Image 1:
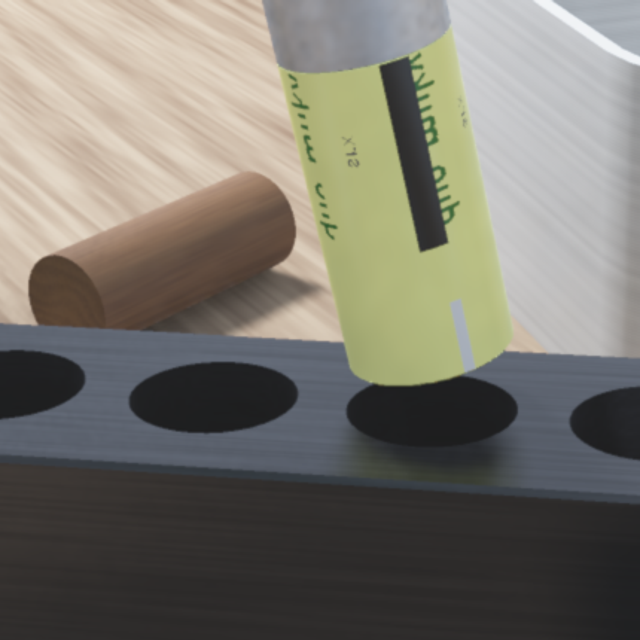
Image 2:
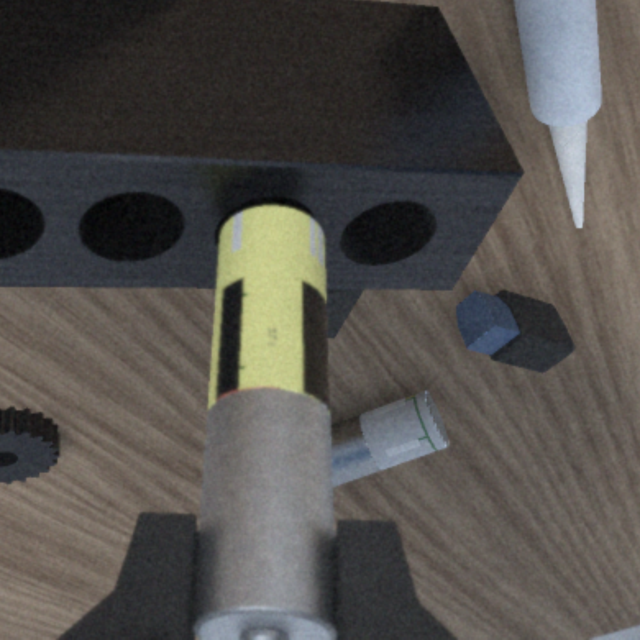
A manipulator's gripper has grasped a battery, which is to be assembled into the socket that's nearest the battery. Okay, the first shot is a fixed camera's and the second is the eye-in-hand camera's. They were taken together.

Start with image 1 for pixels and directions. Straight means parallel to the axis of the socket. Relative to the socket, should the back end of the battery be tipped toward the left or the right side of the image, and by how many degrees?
Toward the right side, 11 degrees
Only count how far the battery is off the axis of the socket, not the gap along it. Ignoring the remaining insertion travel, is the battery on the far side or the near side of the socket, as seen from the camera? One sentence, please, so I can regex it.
It is on the far side.
